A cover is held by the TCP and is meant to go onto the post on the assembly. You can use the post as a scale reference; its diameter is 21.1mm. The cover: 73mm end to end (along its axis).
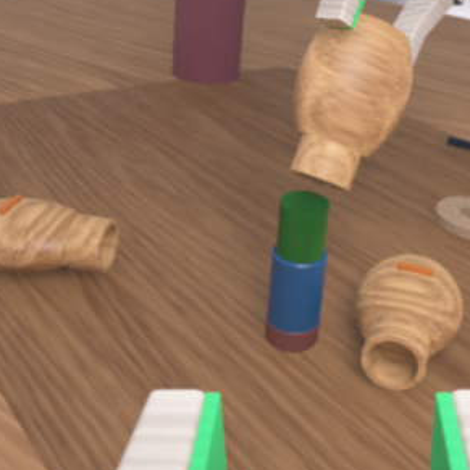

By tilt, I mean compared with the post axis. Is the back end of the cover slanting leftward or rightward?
It slants rightward.
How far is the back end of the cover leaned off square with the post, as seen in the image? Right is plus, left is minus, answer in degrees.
14°
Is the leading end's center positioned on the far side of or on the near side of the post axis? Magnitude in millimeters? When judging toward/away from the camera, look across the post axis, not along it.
far side, 5.9 mm
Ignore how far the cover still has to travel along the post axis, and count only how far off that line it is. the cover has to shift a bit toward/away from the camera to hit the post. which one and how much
toward, 5.9 mm
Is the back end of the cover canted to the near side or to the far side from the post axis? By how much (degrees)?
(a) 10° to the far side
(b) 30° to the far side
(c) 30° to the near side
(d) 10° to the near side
b
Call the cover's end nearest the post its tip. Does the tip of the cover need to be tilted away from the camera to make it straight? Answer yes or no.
yes
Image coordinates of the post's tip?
(304, 201)
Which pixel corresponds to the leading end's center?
(319, 181)
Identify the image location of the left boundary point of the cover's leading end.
(289, 170)
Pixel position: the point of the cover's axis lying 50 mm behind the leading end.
(358, 74)
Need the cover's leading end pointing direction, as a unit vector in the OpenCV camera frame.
[-0.34, 0.93, -0.16]
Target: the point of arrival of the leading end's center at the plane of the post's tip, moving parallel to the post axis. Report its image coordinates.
(317, 196)
